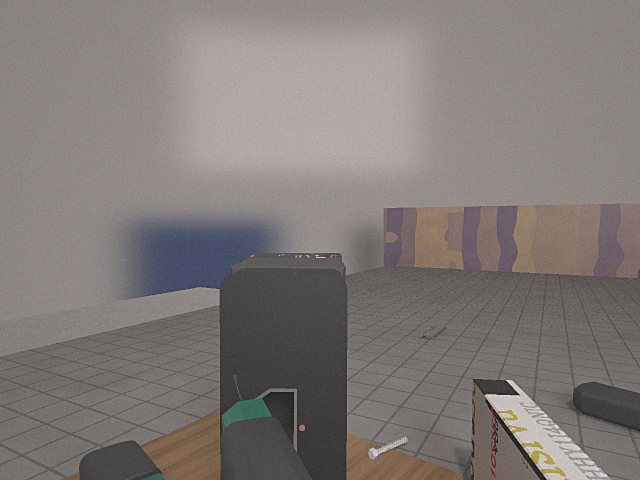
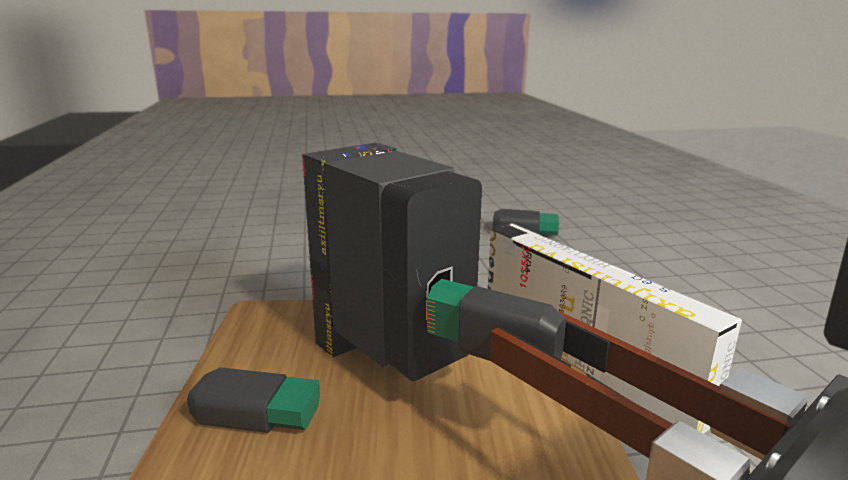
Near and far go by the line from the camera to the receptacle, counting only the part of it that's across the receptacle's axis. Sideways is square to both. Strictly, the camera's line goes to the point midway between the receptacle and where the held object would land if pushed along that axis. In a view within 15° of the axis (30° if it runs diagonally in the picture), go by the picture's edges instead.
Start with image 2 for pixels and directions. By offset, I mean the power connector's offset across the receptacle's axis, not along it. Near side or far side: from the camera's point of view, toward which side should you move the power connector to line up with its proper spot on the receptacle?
Far side

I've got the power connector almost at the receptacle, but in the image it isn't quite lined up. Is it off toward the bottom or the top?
bottom

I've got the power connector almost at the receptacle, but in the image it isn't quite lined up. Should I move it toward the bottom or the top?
top

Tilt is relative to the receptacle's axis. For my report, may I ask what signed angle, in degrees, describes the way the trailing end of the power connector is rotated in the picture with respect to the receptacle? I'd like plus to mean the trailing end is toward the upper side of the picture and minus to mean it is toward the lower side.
+13°

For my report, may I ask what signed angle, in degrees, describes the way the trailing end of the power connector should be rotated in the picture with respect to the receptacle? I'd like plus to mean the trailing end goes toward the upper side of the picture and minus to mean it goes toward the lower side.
-13°

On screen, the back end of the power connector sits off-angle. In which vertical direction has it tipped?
Up

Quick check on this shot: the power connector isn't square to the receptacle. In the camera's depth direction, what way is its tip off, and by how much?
Toward the camera, 15°

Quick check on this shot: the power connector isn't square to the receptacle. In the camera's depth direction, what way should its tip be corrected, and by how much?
Away from the camera, 15°

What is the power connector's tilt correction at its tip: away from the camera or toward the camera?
The tip needs 15° away from the camera.
